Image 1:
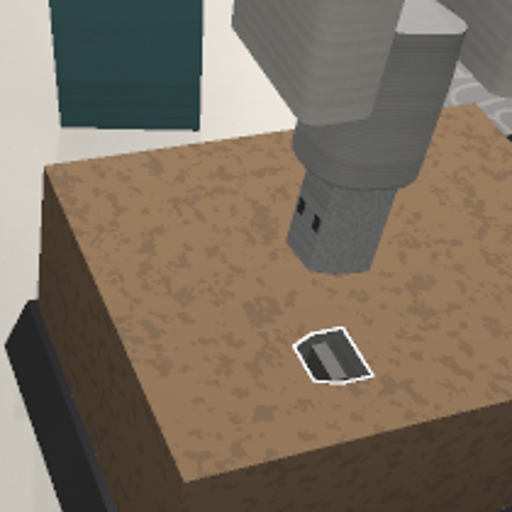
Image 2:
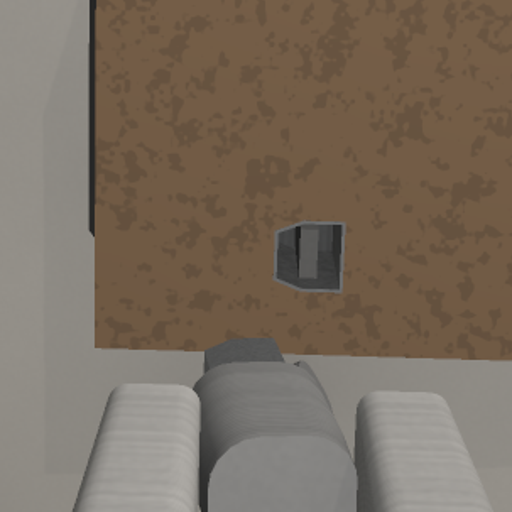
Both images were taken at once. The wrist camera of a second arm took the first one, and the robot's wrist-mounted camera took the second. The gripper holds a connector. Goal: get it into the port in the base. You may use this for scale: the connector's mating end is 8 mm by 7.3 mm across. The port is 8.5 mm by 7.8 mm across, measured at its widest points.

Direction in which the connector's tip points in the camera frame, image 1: [-0.17, 0.80, 0.57]
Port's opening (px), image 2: [308, 256]
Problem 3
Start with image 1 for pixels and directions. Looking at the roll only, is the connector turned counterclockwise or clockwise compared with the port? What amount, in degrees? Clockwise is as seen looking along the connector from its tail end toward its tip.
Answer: 0°
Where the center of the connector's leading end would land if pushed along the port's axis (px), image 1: [282, 388]
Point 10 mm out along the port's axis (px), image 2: [313, 291]
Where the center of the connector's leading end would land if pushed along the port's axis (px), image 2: [237, 278]
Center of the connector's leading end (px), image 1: [323, 255]
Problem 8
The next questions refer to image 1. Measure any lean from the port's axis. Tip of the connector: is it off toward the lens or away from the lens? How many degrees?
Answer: Toward the lens, 11°
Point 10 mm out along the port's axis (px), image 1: [348, 306]
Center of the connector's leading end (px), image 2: [238, 375]
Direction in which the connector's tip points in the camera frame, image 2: [-0.10, -0.07, 0.99]
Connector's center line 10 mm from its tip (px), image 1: [347, 179]
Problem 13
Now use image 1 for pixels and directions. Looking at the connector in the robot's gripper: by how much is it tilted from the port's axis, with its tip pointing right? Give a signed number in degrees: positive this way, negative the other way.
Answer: 0
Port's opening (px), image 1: [330, 357]
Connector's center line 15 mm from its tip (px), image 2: [258, 432]
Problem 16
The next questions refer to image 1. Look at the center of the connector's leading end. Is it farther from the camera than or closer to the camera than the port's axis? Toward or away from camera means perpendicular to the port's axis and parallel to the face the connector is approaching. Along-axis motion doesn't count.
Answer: Closer
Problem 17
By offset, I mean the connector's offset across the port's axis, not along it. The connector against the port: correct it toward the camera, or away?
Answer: away
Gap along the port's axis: 24.1 mm
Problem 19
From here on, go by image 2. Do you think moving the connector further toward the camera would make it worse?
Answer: No
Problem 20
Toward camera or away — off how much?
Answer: 2.3 mm away from the camera.
